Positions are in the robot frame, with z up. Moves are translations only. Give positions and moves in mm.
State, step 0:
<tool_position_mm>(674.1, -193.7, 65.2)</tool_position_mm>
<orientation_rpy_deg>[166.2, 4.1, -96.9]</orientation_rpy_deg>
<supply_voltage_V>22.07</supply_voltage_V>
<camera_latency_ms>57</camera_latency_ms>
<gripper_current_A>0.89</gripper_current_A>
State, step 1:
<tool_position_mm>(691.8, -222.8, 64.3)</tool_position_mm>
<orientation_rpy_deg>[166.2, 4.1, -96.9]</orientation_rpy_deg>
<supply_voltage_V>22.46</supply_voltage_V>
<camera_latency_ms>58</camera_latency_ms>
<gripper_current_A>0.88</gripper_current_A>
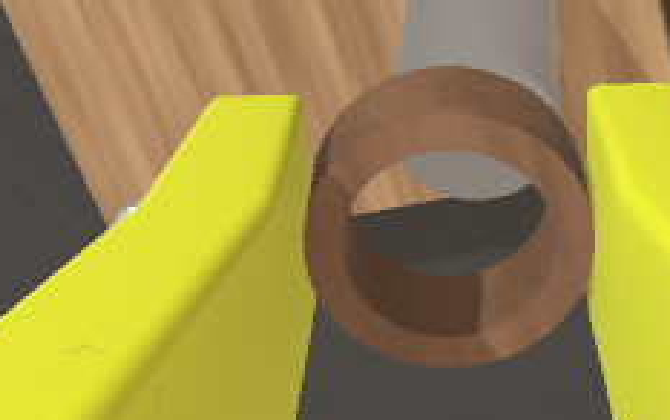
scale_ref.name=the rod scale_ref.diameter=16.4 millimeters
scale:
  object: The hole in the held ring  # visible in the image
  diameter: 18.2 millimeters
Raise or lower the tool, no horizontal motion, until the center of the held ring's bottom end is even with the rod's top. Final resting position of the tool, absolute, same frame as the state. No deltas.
(691.8, -222.8, 56.6)
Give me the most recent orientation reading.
[166.2, 4.1, -96.9]
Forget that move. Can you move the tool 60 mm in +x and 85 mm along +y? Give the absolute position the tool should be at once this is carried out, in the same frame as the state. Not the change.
(751.8, -137.8, 64.3)
